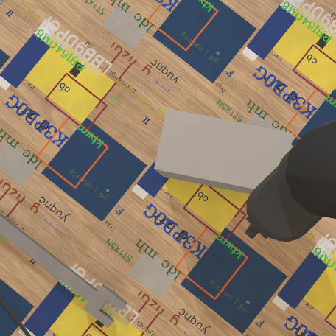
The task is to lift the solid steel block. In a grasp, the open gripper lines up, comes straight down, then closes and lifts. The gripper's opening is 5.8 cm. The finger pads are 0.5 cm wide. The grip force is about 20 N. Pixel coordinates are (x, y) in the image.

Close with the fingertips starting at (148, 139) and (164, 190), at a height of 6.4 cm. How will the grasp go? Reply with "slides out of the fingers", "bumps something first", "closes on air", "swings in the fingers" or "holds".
slides out of the fingers
